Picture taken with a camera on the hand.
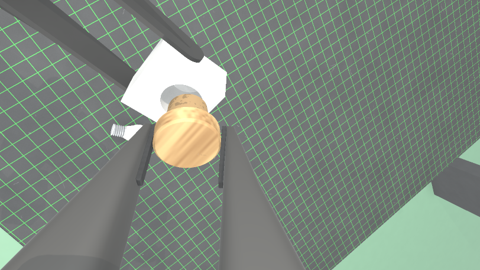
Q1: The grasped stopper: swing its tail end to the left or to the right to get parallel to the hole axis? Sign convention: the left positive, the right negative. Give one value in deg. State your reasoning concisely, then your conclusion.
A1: Leading end at (187, 110)
20 mm back along its center line: (187, 138)
If it were straight, that would be at (181, 138)
The difference has a component of 6.0 px to the right
At about 2.42 px/mm, that's 6.0 / 2.42 = 2.5 mm
Its tail end leans asin(2.5 / 20) = 7° that way, so its leading end points to the left
Answer: +7

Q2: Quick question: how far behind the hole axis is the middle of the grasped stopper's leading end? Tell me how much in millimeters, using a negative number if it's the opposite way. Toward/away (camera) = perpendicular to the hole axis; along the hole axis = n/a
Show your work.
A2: Leading end at (187, 110), hole at (181, 102)
Gap along the axis ≈ 3.8 mm
Pushed straight in, it lands at (188, 105)
Its miss has a component of 1.1 px away from the viewer
Scale that way ≈ 1.67 px/mm
Offset = 1.1 / 1.67 = 0.7 mm
Answer: +0.7
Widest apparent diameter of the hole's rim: 43 px
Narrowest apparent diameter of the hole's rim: 34 px
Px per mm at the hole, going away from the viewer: 1.7
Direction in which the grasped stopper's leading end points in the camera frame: [-0.12, -0.62, 0.77]
